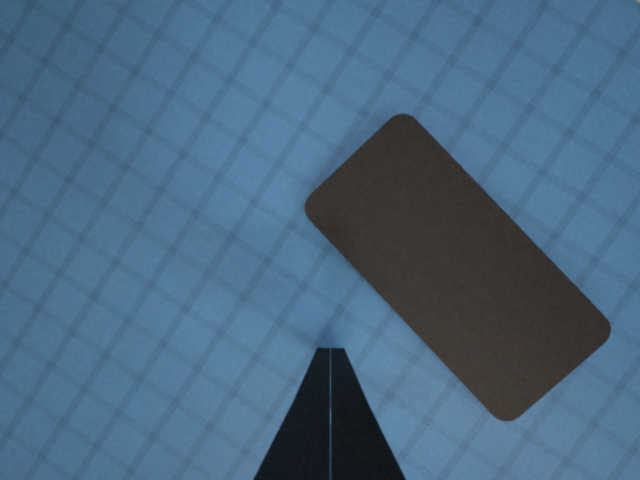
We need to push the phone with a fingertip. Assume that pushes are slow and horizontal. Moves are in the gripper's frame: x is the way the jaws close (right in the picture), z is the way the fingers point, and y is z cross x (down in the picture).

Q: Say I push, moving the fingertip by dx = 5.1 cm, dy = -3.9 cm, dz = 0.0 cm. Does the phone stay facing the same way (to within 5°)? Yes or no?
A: Yes

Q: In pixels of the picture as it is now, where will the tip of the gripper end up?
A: (433, 277)

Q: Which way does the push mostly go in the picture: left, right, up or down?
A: right

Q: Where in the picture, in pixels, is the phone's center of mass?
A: (450, 266)

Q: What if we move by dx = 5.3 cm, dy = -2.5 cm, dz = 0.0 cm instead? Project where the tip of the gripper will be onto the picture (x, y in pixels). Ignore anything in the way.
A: (438, 306)

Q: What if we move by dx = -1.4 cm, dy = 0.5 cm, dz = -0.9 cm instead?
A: (299, 373)

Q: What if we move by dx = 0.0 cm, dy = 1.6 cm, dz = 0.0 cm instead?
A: (330, 385)
